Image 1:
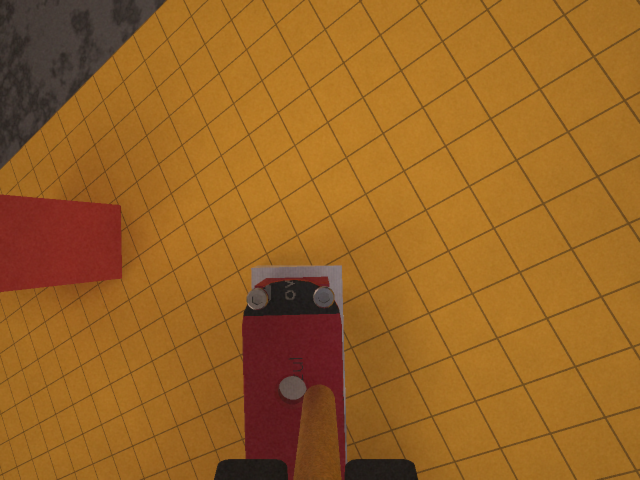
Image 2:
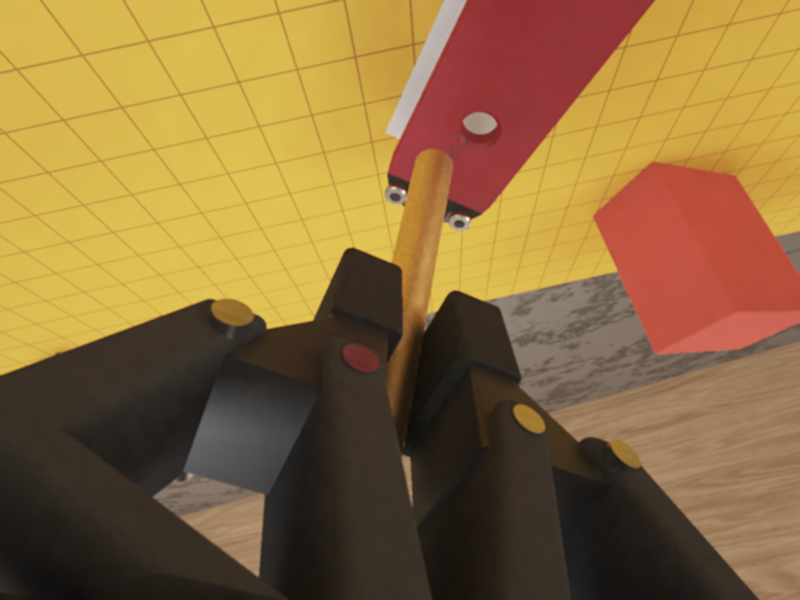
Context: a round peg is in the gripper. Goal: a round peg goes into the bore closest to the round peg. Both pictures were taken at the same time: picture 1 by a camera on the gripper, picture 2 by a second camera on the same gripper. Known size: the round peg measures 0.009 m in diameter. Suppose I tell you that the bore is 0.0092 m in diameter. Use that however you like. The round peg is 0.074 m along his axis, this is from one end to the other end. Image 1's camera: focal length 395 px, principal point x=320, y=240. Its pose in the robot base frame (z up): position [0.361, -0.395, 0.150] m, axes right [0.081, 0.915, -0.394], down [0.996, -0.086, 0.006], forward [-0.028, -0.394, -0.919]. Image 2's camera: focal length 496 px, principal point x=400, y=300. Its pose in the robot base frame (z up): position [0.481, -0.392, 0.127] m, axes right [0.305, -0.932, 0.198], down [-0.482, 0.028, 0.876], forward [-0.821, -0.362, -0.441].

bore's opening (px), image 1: x=292, y=391
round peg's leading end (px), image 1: x=319, y=400
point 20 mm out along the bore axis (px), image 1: x=286, y=419
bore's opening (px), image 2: x=478, y=131
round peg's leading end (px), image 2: x=434, y=164
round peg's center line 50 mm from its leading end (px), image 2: x=396, y=347
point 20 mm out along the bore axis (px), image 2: x=471, y=184
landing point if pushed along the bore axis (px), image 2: x=442, y=125
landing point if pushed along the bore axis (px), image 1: x=319, y=381

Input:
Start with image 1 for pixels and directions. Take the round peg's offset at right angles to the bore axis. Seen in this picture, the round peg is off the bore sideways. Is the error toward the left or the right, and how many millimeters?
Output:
Toward the right, 8.3 mm

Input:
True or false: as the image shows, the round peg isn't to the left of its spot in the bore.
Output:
True

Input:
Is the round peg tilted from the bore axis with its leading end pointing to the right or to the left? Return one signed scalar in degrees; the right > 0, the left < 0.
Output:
0

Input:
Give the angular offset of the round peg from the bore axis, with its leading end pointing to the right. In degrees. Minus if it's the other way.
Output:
0

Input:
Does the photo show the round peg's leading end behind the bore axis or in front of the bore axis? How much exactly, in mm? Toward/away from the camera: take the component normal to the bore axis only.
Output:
in front, 4.1 mm

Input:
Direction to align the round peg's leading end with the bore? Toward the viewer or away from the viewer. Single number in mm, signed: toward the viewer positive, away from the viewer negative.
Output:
-4.1
